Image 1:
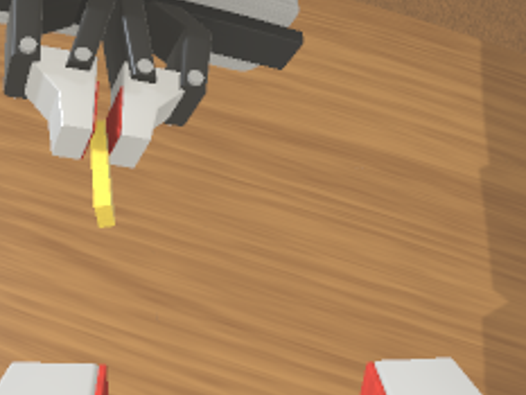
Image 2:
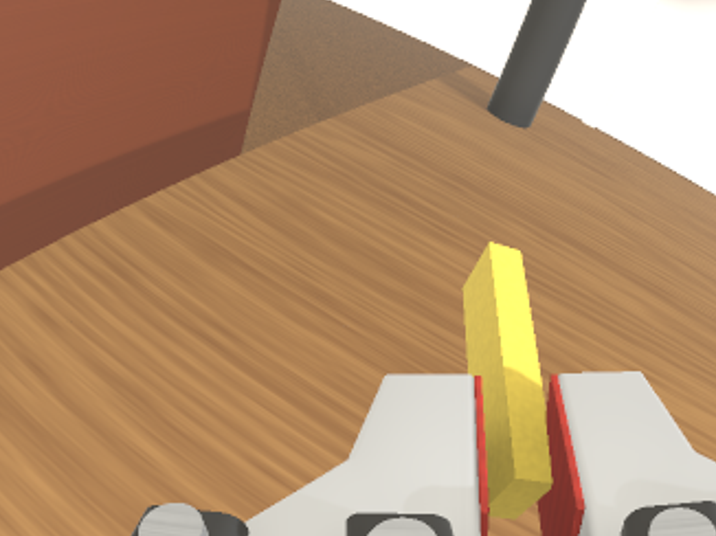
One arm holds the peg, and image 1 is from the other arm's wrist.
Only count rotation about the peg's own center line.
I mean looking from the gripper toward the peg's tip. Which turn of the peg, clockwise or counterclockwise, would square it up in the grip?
Counterclockwise
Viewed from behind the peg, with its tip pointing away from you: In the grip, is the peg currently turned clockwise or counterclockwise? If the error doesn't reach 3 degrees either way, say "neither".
Clockwise
